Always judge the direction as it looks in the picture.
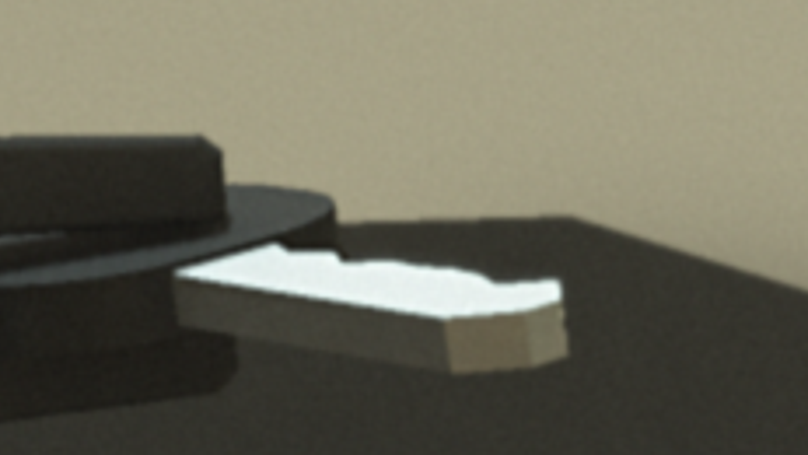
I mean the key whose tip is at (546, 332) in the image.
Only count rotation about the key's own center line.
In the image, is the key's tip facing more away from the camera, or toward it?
toward
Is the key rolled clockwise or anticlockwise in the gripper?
anticlockwise
